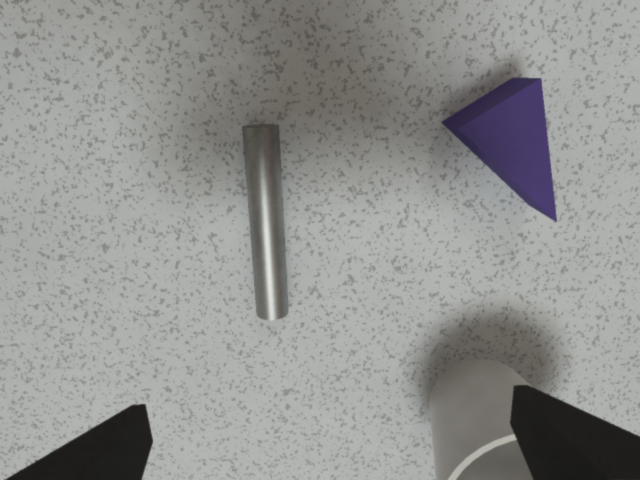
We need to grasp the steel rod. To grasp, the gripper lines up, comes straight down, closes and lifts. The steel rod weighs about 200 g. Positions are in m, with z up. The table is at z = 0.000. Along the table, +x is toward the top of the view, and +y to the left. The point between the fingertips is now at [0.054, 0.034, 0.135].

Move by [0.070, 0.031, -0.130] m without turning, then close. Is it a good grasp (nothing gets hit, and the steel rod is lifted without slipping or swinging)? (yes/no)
yes
